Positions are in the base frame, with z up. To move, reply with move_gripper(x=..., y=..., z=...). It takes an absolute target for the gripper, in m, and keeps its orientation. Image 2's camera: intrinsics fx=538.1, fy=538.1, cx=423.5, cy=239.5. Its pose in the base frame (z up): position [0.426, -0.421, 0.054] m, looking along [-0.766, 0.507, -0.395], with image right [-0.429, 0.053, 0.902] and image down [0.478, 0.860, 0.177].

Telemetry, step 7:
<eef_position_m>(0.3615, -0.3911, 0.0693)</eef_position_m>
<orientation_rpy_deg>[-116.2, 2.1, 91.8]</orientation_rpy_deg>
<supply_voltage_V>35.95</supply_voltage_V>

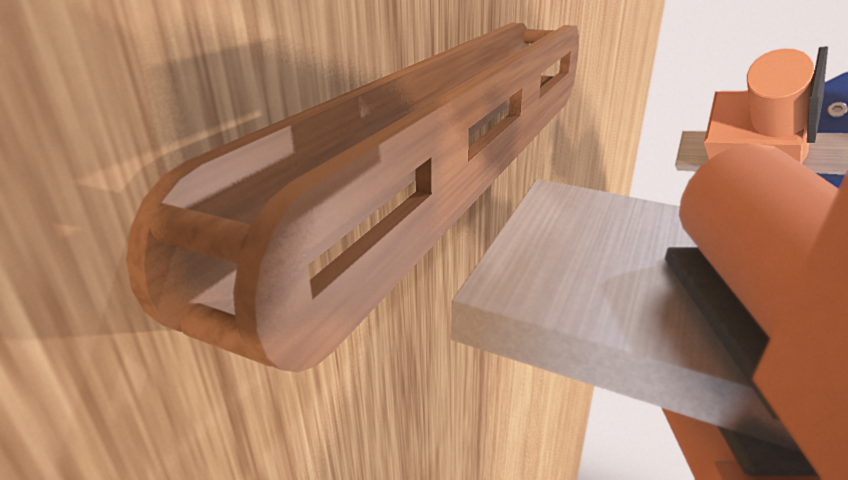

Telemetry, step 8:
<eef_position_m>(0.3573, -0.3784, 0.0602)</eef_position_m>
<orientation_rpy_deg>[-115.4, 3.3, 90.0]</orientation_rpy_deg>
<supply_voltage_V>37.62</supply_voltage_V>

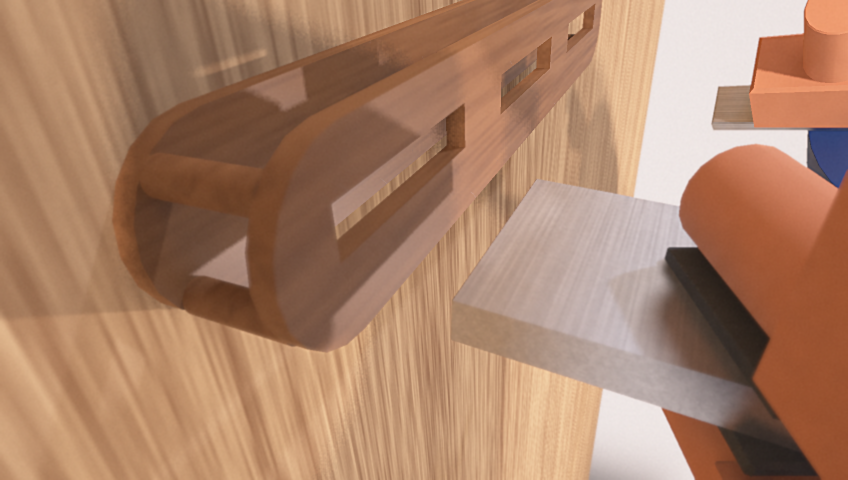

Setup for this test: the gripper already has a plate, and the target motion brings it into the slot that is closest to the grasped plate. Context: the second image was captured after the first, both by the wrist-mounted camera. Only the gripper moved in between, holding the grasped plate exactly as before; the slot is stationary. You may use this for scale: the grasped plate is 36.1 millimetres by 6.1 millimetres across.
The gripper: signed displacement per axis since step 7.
(-0.0042, 0.0127, -0.0091)
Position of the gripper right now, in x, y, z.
(0.3573, -0.3784, 0.0602)
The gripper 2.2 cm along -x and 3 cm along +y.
move_gripper(x=0.3353, y=-0.3484, z=0.0602)
